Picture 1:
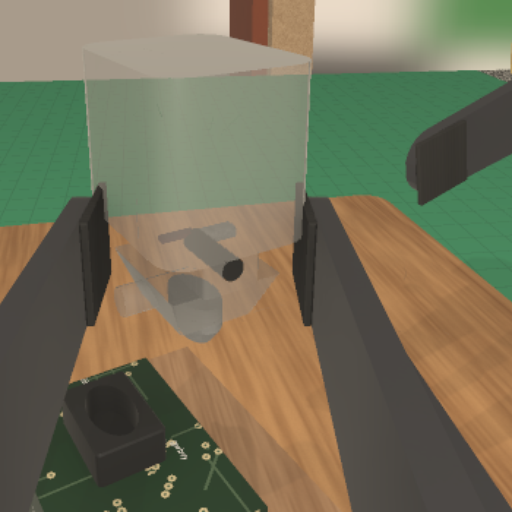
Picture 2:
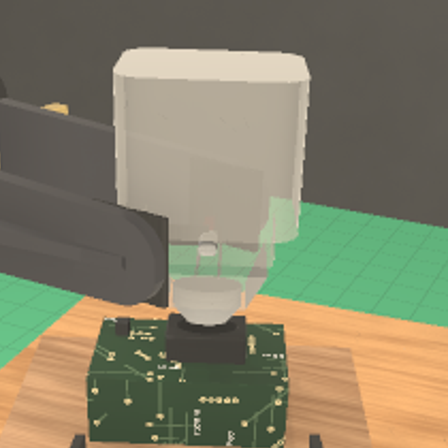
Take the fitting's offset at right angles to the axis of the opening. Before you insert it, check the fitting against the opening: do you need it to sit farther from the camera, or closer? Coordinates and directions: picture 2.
Farther
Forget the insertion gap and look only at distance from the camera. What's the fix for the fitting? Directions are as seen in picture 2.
Move it away from the camera.
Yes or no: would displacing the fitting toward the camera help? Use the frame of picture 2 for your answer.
No
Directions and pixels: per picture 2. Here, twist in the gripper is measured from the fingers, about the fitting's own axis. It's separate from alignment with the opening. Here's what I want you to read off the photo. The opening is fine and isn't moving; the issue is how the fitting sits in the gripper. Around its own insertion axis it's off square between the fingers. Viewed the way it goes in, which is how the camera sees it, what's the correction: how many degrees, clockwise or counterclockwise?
30.9 degrees clockwise
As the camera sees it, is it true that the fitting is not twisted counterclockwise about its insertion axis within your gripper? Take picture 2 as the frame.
No
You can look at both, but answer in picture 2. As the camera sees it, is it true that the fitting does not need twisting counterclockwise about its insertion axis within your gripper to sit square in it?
Yes
